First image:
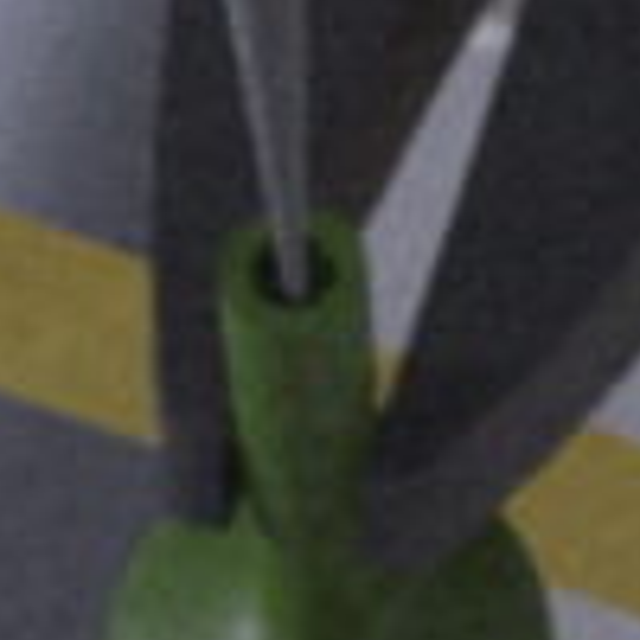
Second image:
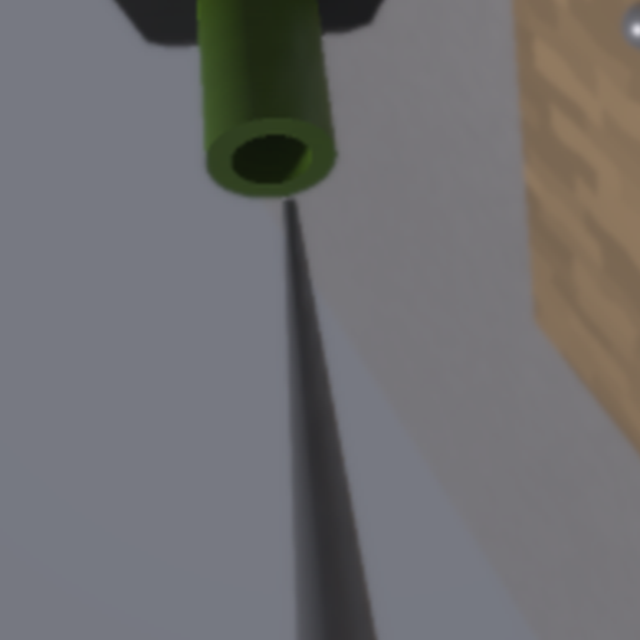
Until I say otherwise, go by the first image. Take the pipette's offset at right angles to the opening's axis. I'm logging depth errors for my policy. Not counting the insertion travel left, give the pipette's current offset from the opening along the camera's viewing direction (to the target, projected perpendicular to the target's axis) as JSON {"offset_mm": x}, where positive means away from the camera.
{"offset_mm": -3}
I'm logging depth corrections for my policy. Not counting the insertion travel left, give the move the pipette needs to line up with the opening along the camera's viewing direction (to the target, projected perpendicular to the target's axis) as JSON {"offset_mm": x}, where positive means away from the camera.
{"offset_mm": 3}
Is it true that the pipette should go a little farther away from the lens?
Yes
